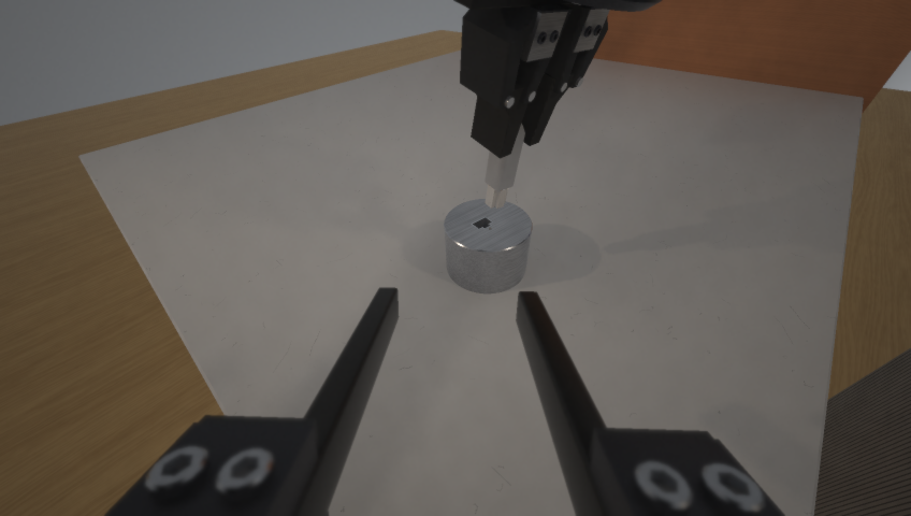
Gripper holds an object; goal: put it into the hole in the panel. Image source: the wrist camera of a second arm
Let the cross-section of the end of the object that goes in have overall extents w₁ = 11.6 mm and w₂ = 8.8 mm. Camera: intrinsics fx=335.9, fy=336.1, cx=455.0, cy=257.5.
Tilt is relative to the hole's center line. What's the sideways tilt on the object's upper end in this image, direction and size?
Right, 6°
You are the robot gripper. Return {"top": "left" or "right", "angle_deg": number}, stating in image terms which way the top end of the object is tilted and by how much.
{"top": "right", "angle_deg": 6}
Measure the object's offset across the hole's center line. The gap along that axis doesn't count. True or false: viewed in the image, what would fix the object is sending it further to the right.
False
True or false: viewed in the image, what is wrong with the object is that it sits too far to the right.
True
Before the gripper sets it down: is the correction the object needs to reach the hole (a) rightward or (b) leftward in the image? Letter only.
b
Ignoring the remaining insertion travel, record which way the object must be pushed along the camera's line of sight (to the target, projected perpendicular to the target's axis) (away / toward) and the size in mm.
Away, 8.2 mm
